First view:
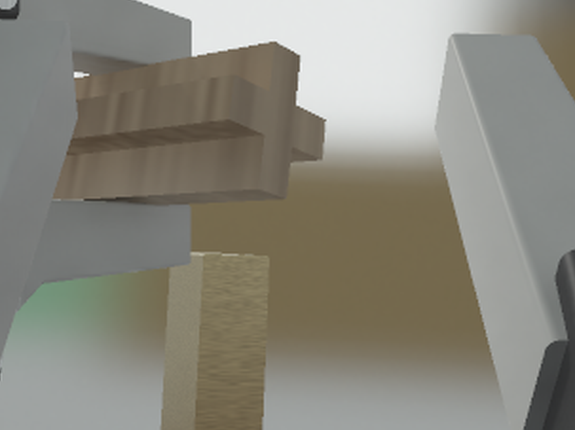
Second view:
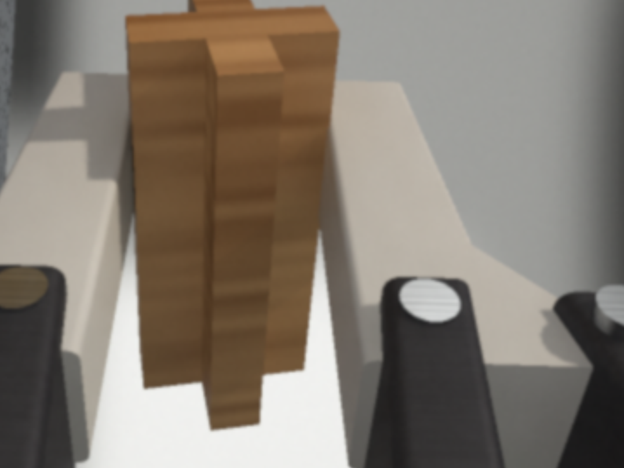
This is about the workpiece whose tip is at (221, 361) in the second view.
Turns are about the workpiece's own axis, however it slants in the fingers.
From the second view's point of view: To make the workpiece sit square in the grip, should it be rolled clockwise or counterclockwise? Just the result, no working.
clockwise
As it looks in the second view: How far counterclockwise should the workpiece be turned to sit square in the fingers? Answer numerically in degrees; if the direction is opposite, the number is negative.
-11
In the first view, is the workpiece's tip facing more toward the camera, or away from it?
toward
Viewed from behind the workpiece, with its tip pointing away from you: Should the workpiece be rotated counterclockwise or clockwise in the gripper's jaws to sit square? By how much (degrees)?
11° clockwise
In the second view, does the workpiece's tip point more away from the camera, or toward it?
away
